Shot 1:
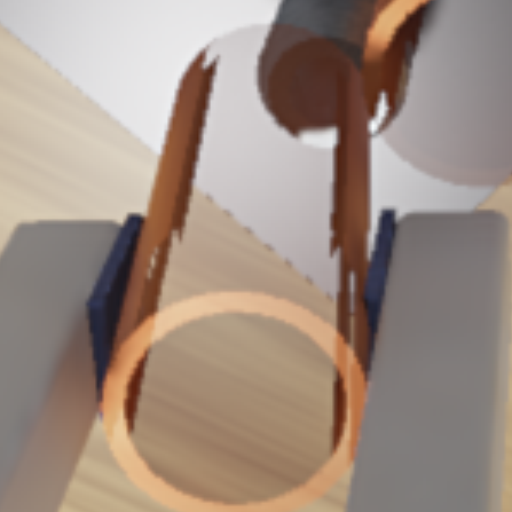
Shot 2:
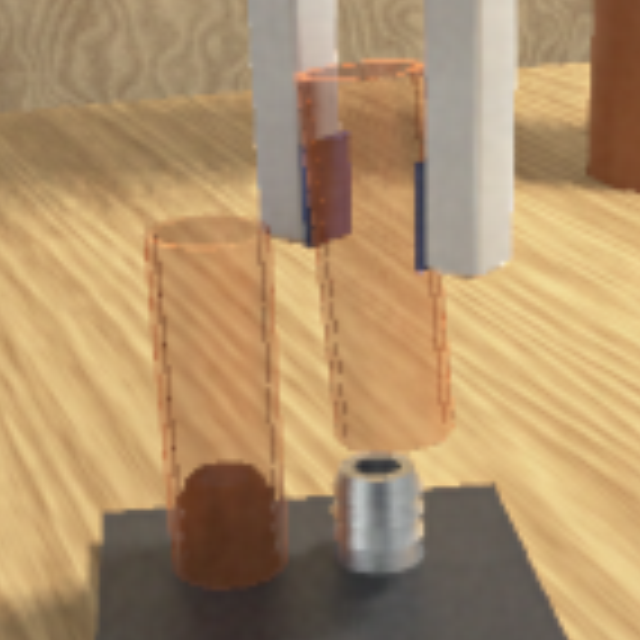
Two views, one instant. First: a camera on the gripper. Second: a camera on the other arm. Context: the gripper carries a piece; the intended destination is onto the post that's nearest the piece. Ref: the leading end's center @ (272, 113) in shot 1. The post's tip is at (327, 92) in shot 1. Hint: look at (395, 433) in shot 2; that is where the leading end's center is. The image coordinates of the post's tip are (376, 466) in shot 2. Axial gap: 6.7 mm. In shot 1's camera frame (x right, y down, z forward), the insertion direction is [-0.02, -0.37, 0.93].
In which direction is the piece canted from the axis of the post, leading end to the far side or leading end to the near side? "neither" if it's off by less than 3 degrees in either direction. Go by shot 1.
neither

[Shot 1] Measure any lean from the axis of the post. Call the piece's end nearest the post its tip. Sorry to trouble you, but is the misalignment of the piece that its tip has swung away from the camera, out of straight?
Yes

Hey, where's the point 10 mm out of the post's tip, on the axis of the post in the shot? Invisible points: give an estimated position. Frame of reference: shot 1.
(315, 135)

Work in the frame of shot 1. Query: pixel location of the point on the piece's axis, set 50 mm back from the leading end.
(238, 391)

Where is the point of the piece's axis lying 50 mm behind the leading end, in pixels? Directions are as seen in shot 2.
(361, 89)

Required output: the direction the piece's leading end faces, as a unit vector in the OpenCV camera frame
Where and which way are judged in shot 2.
[0.08, 0.91, 0.41]

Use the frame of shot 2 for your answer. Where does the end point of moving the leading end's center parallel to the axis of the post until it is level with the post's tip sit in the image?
(396, 474)

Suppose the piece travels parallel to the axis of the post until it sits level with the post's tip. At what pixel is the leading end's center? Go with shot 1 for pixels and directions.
(282, 85)

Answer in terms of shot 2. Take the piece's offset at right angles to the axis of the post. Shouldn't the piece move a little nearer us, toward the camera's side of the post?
No
